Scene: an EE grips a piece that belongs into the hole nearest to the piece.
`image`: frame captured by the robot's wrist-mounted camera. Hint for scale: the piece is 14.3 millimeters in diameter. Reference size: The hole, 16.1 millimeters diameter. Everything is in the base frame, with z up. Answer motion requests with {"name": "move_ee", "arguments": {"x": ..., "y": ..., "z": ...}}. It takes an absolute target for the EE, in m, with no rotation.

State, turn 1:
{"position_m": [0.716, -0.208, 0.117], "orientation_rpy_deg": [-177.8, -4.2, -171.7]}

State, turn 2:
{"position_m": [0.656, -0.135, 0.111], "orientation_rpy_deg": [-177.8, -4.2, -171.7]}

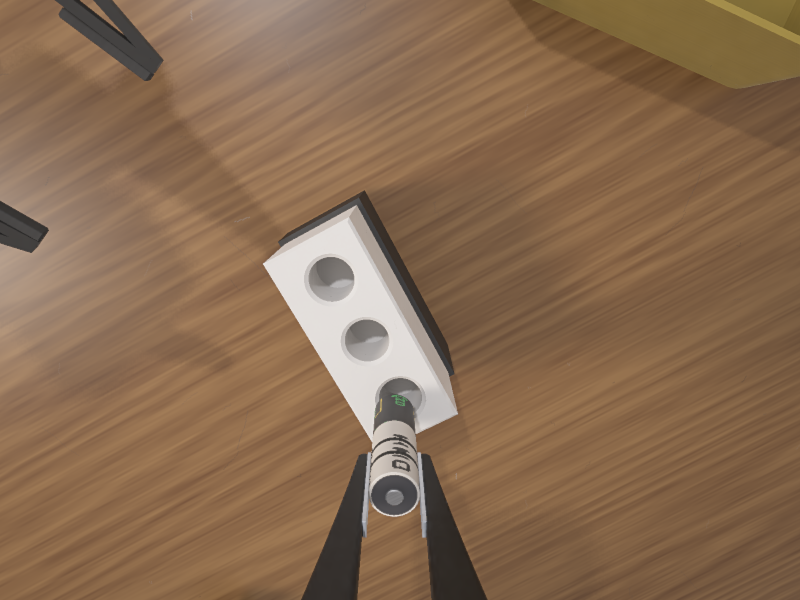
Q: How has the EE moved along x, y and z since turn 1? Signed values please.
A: [-0.060, 0.073, -0.006]
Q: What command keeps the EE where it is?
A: {"name": "move_ee", "arguments": {"x": 0.656, "y": -0.135, "z": 0.111}}
